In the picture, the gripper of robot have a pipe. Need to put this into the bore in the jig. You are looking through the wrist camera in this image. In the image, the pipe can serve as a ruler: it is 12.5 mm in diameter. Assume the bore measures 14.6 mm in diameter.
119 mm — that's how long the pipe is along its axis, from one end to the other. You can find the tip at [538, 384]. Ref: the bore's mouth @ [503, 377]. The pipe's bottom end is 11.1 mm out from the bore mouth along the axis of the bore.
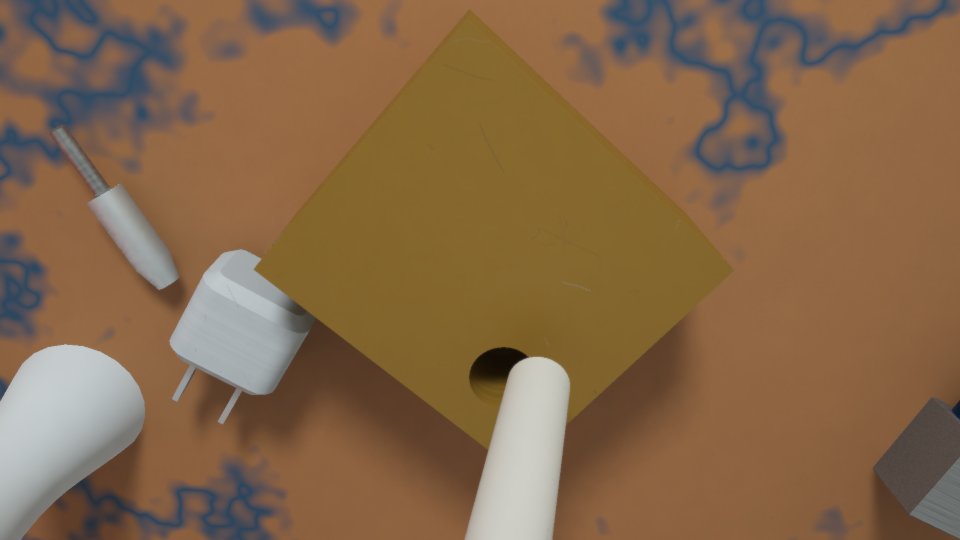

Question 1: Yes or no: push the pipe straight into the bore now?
No. Swing the pipe's rear end 10° to the right, pivoting on its tip. Move the pipe 7.1 mm to the left and 3.8 mm away from the viewer. Then slide it straight in.
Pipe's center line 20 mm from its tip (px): [527, 442]
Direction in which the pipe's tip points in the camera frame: [0.17, -0.37, 0.92]
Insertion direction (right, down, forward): [0.00, -0.36, 0.93]
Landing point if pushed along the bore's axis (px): [535, 358]
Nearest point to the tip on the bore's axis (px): [504, 404]
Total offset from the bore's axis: 8.1 mm
